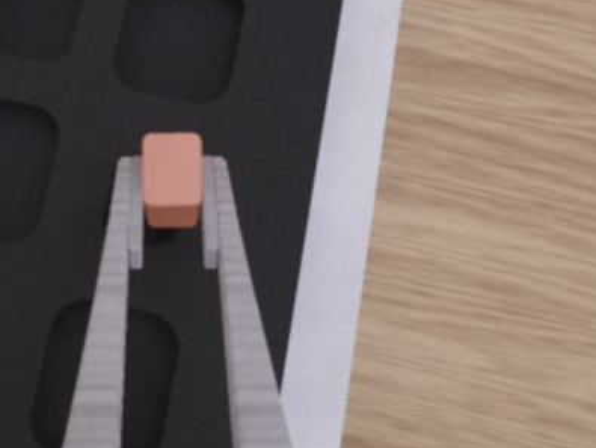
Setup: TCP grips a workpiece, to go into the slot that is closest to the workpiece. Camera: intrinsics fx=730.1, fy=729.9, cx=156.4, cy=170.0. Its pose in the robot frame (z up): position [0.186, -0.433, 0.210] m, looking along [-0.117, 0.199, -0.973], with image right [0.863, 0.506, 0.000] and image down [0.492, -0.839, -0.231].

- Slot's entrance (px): (144,198)
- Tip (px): (172,197)
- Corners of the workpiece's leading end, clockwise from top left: (148,167), (195,167), (196,227), (148,227)
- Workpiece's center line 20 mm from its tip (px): (172,181)
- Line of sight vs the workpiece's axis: 9°
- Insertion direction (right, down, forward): [0.00, 0.23, 0.97]
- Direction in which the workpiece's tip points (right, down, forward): [0.02, 0.20, 0.98]
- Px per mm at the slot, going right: 4.1
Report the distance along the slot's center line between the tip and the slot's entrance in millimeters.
Hard to tell when looking along the axis: about 0 to 18 mm. A side view would settle it.
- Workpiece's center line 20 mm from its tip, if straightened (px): (174,178)
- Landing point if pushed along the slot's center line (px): (171,204)
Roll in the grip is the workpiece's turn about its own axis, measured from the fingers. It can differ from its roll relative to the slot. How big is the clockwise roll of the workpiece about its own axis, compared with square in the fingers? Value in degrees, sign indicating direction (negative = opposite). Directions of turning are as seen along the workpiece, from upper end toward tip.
0
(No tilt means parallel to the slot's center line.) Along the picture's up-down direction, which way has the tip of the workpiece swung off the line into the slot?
Upward
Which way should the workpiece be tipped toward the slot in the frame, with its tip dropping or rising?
dropping
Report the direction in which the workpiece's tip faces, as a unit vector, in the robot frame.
[0.00, 0.04, -1.00]
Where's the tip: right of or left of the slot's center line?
Right
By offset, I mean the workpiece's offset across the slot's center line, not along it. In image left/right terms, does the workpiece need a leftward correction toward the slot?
Yes
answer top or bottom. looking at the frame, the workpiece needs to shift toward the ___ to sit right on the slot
top
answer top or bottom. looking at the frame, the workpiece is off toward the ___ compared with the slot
bottom
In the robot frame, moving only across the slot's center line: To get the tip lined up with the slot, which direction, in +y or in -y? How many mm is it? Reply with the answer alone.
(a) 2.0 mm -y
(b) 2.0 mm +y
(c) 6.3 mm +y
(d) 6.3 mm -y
a
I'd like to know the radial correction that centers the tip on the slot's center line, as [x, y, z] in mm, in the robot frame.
[-6.4, -2.0, 0.0]
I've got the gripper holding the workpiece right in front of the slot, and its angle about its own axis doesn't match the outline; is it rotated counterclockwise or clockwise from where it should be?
It's rotated 12° counterclockwise from where it should be.
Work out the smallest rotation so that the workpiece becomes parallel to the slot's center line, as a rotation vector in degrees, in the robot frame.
[-2, 0, 0]
